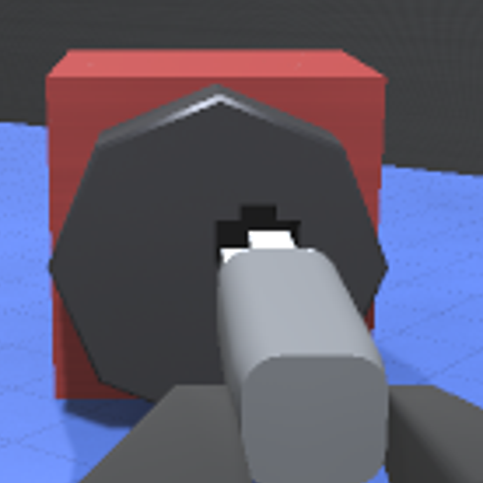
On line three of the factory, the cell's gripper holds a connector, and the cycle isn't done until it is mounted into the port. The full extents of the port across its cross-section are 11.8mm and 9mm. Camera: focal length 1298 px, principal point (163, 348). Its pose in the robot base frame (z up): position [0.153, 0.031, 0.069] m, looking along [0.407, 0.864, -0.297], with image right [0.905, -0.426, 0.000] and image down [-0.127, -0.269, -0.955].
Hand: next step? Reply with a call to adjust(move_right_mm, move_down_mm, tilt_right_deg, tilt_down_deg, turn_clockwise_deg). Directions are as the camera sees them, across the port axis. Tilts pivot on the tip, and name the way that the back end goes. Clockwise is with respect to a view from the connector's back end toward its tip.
adjust(0.0, 0.0, 0, 0, 0)
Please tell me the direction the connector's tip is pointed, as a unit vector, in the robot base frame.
[0.43, 0.90, 0.00]
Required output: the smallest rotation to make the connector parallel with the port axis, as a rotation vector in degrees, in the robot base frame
[0, 0, 0]
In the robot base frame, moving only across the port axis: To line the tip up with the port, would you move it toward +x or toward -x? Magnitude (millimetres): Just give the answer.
0 mm
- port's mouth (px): (257, 243)
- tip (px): (266, 273)
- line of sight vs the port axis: 13°
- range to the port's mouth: 18.3 cm
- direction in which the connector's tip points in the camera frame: [0.00, -0.30, 0.95]
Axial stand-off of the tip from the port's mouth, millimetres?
Can't tell exactly from nearly end-on: roughly 4 to 24 mm. A look from the side would help.
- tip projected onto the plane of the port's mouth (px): (257, 243)
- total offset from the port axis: 0 mm
